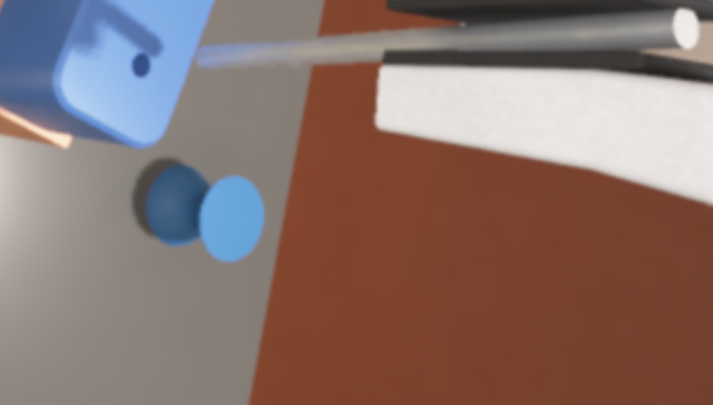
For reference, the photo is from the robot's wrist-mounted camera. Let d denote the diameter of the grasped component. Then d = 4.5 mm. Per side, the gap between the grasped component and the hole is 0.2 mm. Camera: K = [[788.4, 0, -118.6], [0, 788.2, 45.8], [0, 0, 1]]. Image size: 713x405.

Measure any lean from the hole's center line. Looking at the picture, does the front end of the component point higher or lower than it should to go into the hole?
lower
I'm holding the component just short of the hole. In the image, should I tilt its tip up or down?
Up
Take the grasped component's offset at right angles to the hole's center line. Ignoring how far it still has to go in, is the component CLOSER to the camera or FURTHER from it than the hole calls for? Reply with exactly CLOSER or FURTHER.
FURTHER
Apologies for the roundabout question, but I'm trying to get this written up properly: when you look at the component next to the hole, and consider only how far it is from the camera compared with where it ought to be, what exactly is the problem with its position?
It's too far from the camera
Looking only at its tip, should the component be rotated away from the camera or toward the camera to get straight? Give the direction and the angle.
Toward the camera, 2°
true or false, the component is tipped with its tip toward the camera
false
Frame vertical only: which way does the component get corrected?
Toward the bottom
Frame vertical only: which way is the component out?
Toward the top
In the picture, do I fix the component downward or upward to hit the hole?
Fix it downward in the picture.
